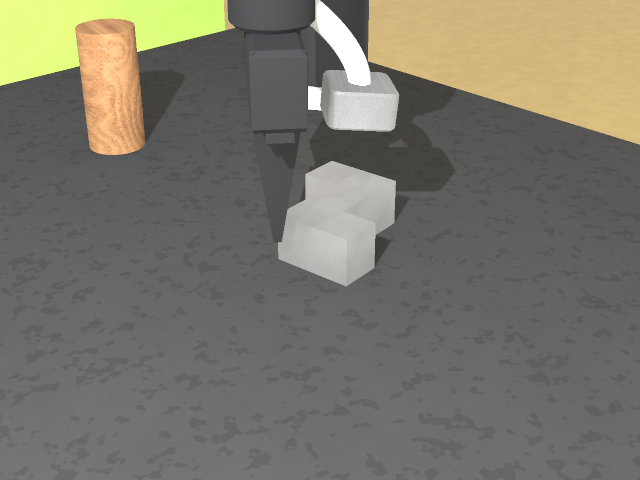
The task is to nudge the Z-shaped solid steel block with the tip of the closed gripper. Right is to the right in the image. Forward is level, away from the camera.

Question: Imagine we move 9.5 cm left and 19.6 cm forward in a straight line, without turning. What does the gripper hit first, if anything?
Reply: Nothing
